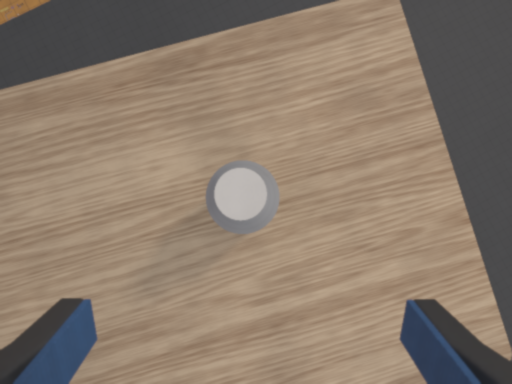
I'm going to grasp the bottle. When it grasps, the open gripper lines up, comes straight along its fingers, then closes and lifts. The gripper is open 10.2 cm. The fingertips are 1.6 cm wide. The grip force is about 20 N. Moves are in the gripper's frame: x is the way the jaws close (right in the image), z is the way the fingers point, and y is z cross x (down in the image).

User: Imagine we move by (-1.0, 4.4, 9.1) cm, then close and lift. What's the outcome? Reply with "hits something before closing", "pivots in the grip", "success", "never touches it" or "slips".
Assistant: never touches it

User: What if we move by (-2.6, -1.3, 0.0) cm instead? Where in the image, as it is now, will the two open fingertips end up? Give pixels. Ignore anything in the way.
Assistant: (5, 284) and (327, 285)

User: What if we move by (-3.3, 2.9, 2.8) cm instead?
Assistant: (59, 330) and (288, 330)

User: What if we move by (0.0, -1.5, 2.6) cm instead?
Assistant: (122, 241) and (376, 243)

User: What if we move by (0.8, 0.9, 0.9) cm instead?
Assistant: (133, 322) and (407, 322)
